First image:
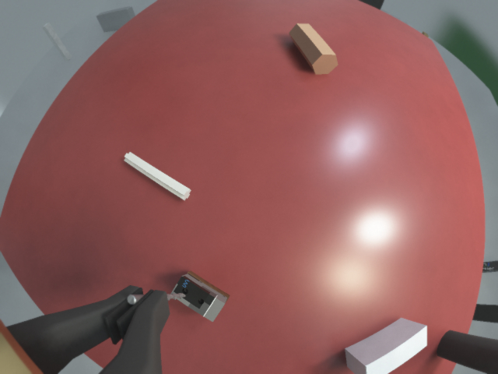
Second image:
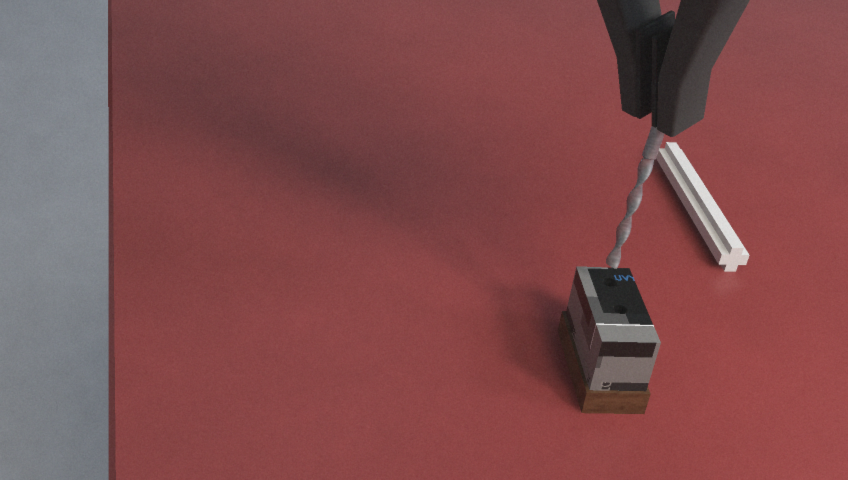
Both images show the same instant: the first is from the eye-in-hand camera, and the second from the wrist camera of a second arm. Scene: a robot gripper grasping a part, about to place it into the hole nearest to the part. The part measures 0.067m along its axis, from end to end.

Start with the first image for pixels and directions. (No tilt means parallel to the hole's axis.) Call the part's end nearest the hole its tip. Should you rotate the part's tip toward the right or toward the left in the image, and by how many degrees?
Toward the left, 2°
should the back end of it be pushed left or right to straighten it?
right
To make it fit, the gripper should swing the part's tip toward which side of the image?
Left
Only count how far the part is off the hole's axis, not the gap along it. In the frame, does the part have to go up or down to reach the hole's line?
It has to go up in the frame.
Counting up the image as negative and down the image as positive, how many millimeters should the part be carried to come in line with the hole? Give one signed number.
-2.0 mm
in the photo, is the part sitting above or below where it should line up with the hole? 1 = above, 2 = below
2
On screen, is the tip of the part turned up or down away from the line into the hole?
down
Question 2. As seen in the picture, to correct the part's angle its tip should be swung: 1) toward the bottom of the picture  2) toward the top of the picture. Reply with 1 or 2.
2
